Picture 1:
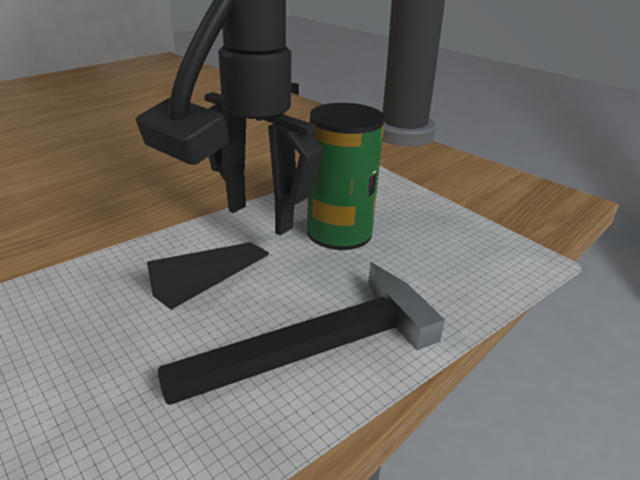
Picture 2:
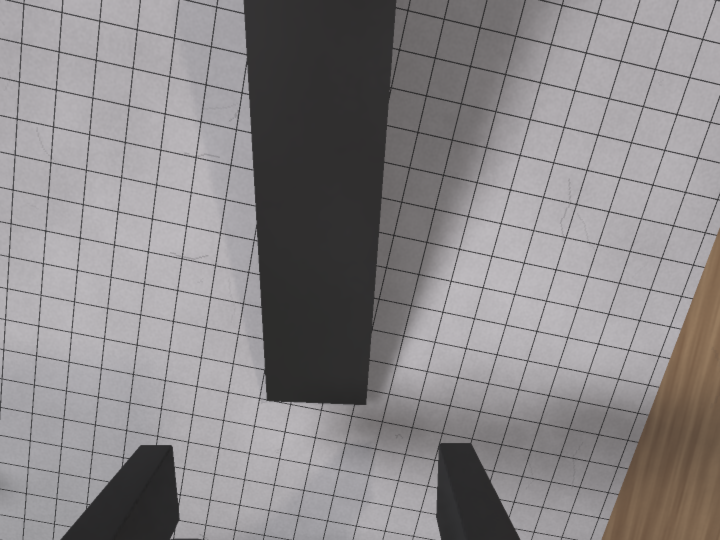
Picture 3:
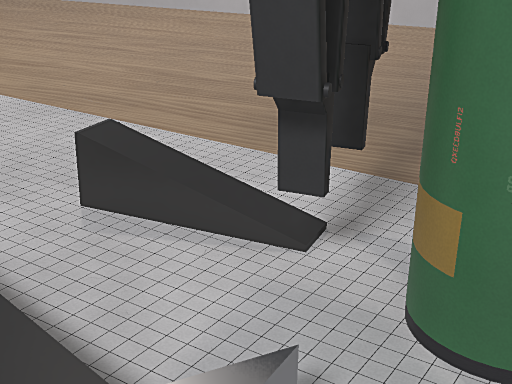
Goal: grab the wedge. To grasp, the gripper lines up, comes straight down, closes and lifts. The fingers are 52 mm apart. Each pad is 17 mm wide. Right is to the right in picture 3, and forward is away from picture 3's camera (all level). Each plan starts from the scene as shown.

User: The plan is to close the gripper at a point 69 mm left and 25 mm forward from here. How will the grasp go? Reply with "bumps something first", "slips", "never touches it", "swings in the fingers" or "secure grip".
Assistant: never touches it

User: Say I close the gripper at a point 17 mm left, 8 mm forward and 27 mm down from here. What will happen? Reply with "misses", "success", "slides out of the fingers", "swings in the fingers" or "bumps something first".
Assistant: success

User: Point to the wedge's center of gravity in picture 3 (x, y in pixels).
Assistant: (168, 186)

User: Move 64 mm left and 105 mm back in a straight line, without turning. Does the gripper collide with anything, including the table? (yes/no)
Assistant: no

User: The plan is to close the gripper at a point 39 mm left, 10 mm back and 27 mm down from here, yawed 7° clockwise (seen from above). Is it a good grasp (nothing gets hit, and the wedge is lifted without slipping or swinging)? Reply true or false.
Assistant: false

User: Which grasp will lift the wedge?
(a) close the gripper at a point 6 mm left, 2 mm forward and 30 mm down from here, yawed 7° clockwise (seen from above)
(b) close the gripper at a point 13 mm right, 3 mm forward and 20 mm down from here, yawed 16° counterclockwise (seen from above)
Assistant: (a)

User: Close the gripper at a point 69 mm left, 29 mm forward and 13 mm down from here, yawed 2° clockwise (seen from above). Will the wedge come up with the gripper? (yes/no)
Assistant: yes

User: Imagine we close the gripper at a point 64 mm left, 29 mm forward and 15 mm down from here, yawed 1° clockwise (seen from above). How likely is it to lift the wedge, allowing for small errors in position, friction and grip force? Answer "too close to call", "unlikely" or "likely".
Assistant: likely

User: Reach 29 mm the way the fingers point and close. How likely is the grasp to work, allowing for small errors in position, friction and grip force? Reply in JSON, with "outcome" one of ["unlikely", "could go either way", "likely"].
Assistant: {"outcome": "could go either way"}

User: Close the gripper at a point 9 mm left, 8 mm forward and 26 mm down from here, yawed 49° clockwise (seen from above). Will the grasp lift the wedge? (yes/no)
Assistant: no

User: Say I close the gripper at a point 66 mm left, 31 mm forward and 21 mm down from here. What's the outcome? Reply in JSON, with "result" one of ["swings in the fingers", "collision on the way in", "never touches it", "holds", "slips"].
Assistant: {"result": "holds"}

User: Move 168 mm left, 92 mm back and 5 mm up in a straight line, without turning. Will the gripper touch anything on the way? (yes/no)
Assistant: no

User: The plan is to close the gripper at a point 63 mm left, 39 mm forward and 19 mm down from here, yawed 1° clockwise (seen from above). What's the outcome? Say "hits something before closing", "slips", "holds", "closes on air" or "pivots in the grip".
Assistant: holds

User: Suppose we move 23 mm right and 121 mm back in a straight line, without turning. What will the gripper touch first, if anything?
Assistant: The can
